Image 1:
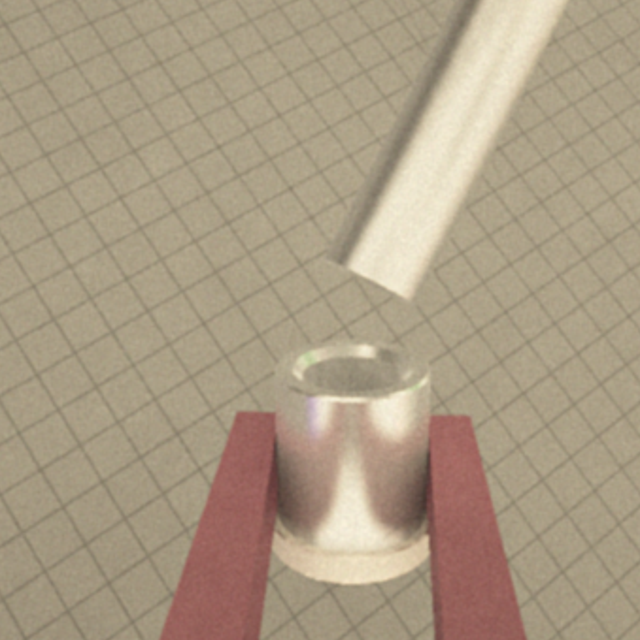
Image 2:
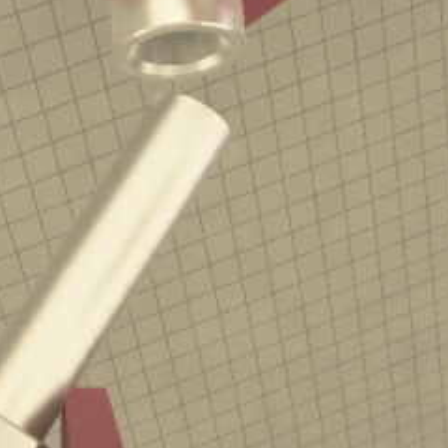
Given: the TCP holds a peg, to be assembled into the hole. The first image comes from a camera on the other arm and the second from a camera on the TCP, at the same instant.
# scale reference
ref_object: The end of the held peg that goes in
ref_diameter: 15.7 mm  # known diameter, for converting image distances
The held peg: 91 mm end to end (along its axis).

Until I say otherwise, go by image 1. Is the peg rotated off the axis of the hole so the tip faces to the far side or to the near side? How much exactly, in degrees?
near side, 21 deg
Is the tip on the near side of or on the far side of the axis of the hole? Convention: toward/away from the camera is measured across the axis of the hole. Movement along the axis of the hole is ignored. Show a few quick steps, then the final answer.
Image 1: tip at [369, 282], hole at [352, 366]
Image 2: tip at [192, 119], hole at [178, 54]
Let g be the gap along the axis, d the offset away from image 1's camera, and s the offset to the right in image 1
s ≈ 2.6 mm
In image 1 it looks 12.7 mm out along the axis: 0.92 g + 0.38 d = 12.7
In image 2 it looks 1.7 mm across the axis (right is positive): -0.72 d - 0.7 s = 1.7
Solving: g = 15.8 mm, d = -4.9 mm
Answer: near side
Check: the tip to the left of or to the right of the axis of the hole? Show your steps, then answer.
Tip at [369, 282], hole at [352, 366]
Gap along the axis ≈ 15.8 mm
Pushed straight in, it lands at [368, 379]
Its miss has a component of 16.4 px right
Scale that way ≈ 6.32 px/mm
Offset = 16.4 / 6.32 = 2.6 mm
Answer: right
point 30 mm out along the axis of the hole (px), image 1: [353, 183]
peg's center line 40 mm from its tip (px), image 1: [486, 50]
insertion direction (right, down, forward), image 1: [0.00, 0.96, 0.28]
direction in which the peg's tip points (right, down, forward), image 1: [-0.45, 0.89, -0.06]
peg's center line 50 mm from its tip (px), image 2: [47, 347]
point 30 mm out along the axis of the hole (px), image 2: [187, 201]
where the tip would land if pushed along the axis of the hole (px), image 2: [186, 41]
